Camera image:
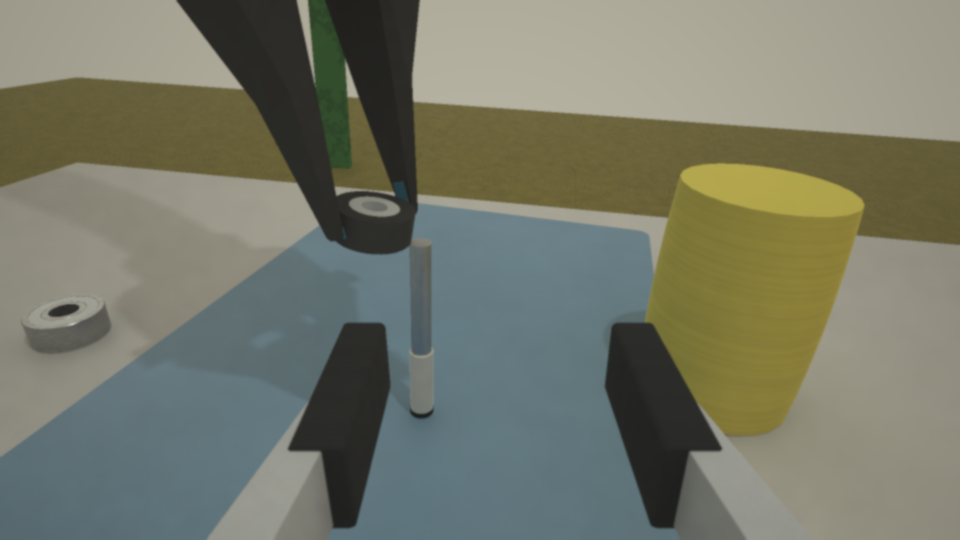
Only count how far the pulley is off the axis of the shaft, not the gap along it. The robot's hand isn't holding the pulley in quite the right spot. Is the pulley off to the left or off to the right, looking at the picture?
It's off to the left.
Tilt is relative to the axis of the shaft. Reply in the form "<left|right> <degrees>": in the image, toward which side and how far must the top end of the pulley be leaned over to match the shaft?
left 9
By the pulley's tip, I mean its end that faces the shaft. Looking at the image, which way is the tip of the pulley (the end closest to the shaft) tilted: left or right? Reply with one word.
left
